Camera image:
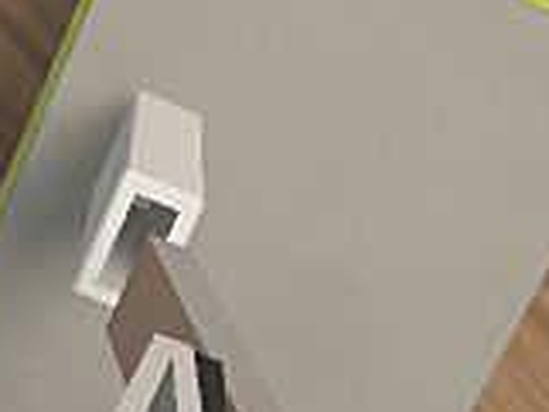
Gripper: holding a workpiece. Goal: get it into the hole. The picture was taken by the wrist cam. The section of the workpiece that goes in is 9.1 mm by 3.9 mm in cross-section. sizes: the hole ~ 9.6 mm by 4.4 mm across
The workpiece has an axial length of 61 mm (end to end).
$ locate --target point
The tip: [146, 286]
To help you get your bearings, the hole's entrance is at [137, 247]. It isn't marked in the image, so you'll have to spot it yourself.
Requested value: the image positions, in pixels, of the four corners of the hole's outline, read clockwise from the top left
[135, 192], [180, 211], [138, 302], [94, 284]
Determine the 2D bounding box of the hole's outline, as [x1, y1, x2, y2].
[94, 192, 180, 302]
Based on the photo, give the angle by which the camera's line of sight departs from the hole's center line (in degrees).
18.4
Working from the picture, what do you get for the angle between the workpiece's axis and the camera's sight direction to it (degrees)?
24.9
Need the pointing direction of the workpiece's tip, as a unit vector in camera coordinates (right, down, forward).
[-0.20, -0.35, 0.92]
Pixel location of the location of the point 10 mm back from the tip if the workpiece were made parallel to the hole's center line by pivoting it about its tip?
[142, 329]
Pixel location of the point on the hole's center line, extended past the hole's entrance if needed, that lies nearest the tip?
[132, 290]
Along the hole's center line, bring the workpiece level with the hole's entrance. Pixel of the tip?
[149, 244]
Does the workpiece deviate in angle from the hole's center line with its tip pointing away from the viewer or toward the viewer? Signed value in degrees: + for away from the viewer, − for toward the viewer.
-2.2
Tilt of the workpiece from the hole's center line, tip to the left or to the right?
Left
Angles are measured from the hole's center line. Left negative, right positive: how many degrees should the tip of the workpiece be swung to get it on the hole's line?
11.9°
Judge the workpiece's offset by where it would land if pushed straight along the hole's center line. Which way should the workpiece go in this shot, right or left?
It should go left.
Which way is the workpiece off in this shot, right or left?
It's off to the right.
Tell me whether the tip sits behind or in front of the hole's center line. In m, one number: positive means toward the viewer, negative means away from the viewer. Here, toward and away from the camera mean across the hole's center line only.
0.0005
